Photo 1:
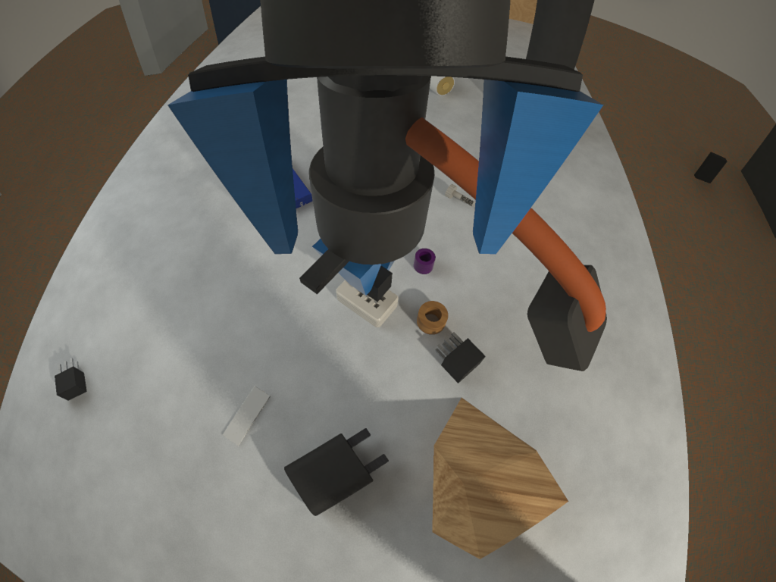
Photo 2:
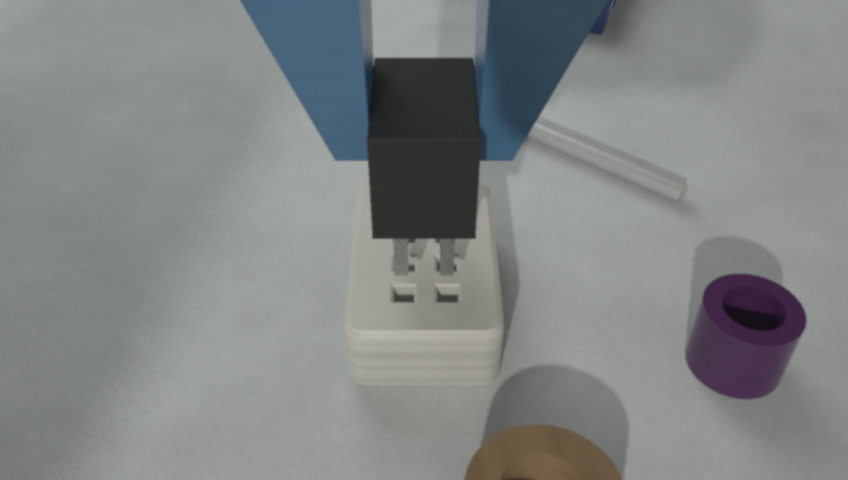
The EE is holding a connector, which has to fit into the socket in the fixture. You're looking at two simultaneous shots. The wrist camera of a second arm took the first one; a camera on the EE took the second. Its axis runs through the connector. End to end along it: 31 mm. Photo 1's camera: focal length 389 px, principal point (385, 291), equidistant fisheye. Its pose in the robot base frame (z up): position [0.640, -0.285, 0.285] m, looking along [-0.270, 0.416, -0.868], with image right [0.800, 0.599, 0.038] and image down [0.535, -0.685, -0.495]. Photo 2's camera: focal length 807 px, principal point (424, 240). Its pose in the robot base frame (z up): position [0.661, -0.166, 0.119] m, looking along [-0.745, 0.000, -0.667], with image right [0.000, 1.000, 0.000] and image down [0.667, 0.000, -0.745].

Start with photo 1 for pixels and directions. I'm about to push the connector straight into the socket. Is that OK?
Yes. It's lined up and straight, so slide it straight in.
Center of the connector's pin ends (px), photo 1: (371, 292)
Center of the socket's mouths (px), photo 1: (371, 296)
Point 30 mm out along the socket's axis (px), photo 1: (371, 276)
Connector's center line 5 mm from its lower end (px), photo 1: (371, 289)
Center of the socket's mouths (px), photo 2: (425, 262)
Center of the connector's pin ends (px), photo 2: (424, 241)
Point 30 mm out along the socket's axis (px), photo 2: (425, 130)
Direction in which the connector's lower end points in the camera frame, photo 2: [0.00, 0.75, 0.66]
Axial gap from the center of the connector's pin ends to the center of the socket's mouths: 0.0055 m
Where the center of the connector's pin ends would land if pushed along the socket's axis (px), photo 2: (424, 262)
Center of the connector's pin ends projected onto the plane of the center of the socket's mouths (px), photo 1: (371, 296)
